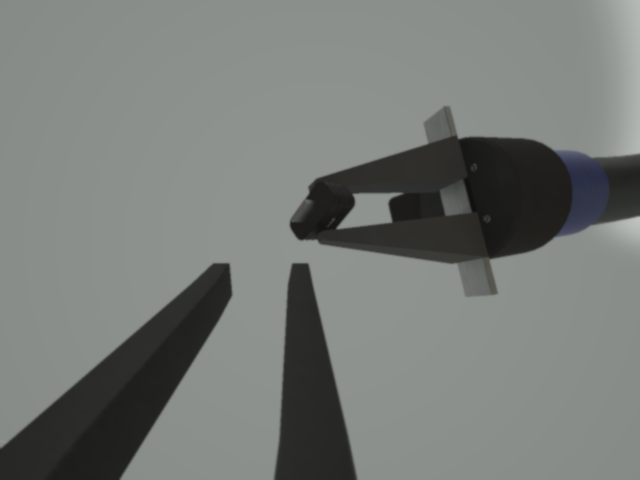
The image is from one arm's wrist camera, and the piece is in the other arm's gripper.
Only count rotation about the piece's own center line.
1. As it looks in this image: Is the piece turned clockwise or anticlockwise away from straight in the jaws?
Anticlockwise
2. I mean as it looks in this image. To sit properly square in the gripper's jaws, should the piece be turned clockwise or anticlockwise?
Clockwise
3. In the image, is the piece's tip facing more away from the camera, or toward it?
Toward
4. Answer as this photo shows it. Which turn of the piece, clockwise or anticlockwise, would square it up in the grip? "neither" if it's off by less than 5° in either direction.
Clockwise
